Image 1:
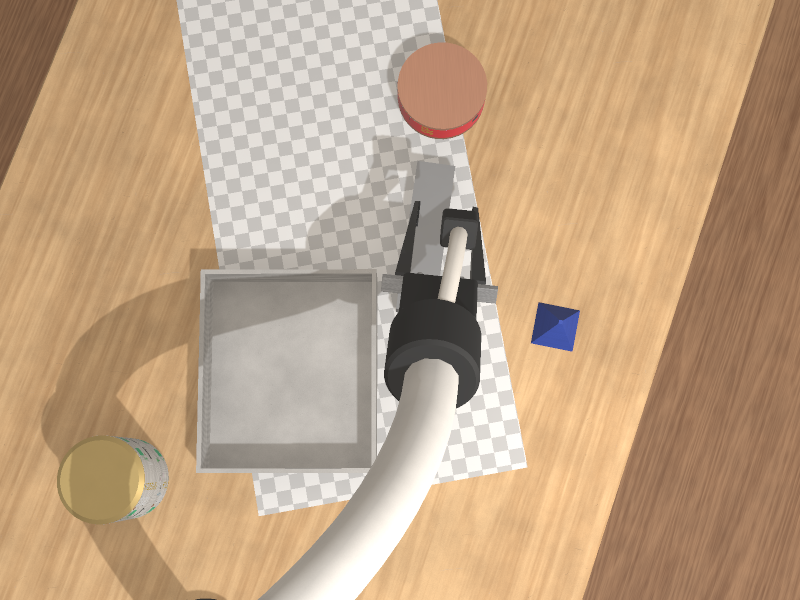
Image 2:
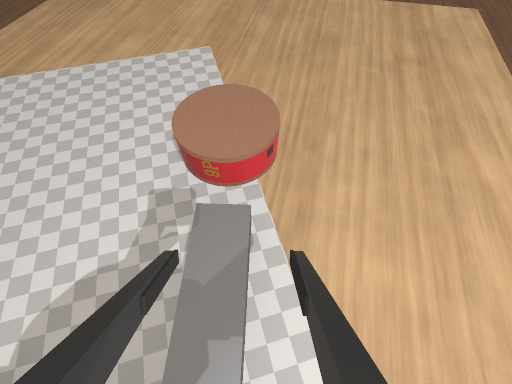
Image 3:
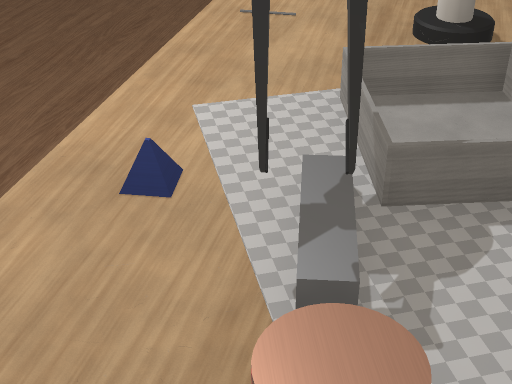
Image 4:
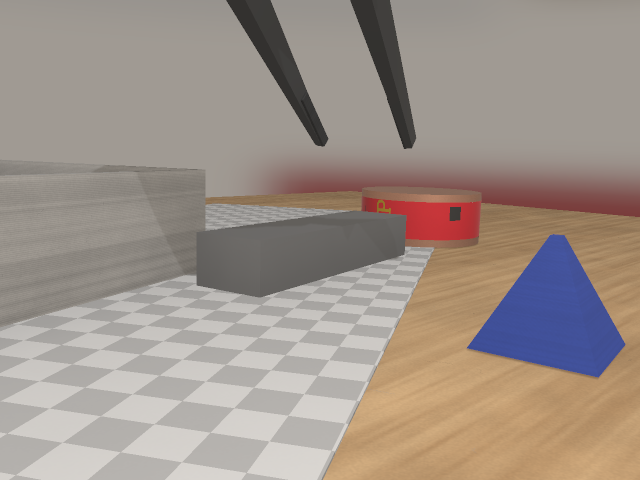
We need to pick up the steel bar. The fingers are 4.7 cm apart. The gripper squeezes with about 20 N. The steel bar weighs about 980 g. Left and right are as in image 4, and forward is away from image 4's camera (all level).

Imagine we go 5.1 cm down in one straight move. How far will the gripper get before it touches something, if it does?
About 4.0 cm
